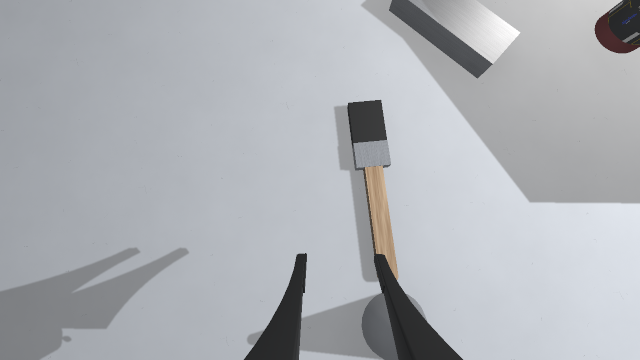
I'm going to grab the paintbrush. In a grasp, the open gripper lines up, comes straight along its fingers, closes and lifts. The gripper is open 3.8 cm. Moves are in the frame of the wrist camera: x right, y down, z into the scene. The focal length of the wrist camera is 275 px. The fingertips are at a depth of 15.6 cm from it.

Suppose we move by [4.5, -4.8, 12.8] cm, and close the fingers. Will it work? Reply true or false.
true

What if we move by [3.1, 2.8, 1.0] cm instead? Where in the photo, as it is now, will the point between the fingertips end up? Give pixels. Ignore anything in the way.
[390, 299]

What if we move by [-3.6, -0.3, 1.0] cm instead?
[279, 248]

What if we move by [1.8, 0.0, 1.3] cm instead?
[368, 251]
